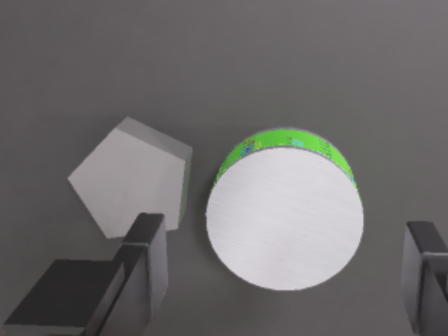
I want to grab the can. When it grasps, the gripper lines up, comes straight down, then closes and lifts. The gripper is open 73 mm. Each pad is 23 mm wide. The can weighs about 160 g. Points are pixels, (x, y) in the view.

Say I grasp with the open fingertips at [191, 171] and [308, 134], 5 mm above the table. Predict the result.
A finger hits the can on the way in.
